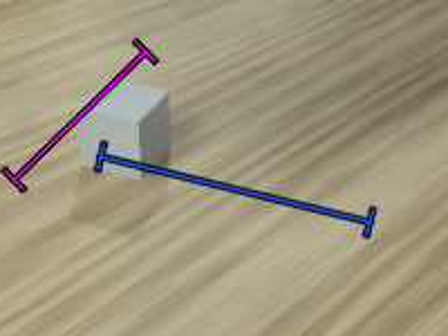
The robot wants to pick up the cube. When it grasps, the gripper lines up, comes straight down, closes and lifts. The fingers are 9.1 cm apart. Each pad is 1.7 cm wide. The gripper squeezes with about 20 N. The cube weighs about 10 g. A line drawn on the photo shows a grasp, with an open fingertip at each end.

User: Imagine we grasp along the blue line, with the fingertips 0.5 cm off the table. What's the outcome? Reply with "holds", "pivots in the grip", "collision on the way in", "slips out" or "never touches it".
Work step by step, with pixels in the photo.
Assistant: Open fingertips: (100, 156) and (369, 222)
Way in: a finger hits the cube at (109, 101).
Answer: collision on the way in
